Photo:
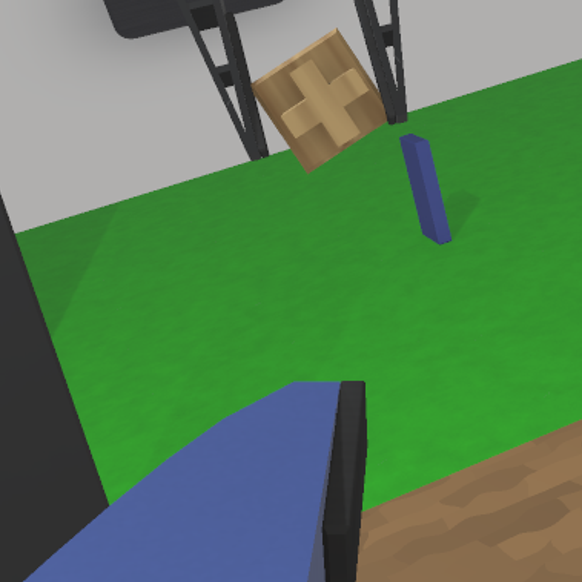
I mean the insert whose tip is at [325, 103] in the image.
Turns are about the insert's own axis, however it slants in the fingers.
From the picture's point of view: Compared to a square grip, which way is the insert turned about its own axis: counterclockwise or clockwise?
Counterclockwise
